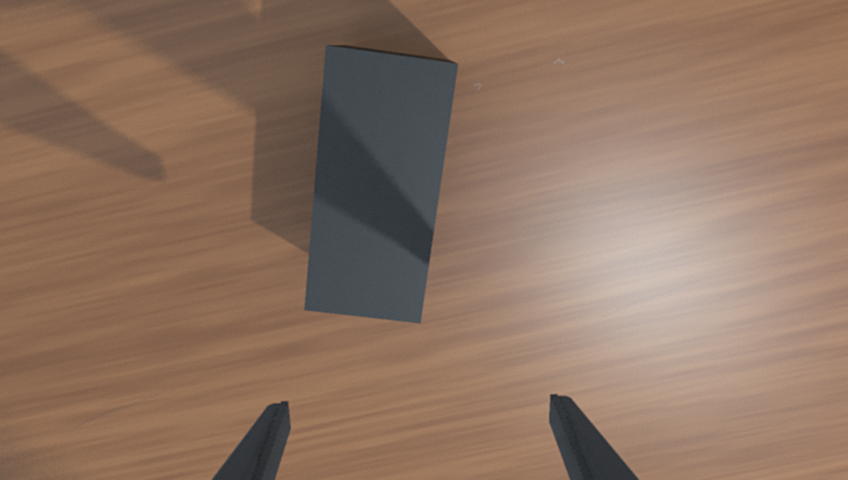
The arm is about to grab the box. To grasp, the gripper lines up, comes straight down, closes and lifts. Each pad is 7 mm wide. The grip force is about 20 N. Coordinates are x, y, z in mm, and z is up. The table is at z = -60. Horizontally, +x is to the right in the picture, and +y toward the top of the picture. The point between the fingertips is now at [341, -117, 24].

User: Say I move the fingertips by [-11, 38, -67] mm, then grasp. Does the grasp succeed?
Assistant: Yes.
